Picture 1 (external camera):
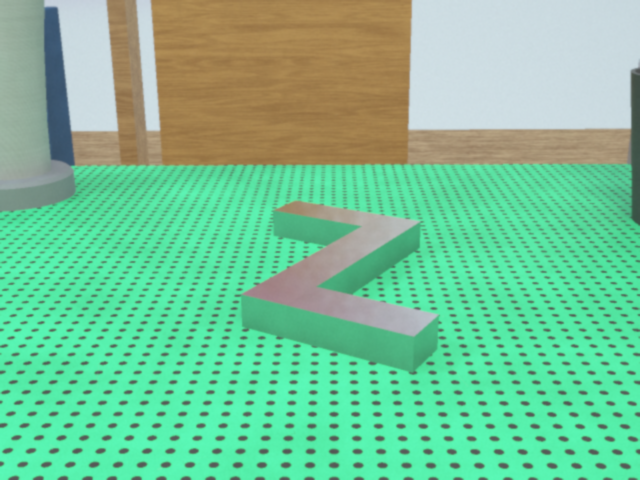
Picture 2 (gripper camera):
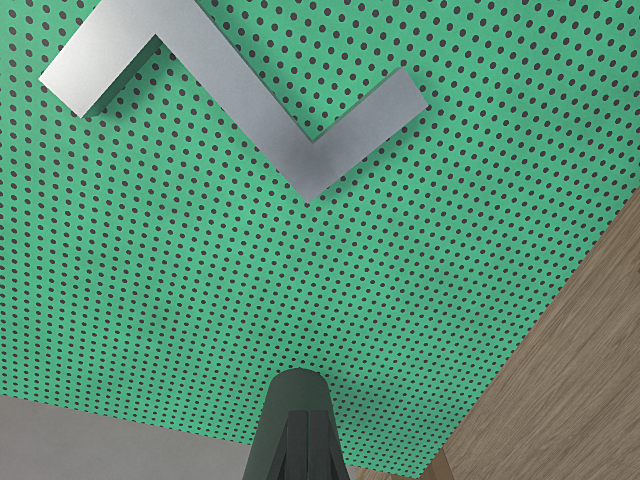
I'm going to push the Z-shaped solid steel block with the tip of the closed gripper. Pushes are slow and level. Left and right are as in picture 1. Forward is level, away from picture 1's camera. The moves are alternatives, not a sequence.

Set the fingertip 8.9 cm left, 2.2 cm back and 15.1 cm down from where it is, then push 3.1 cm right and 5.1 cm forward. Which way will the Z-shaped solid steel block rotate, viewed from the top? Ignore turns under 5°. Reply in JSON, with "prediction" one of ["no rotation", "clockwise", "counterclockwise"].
{"prediction": "clockwise"}

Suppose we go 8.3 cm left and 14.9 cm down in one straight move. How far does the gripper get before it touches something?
About 16.3 cm

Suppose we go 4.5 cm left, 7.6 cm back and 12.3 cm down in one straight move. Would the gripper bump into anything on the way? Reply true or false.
false
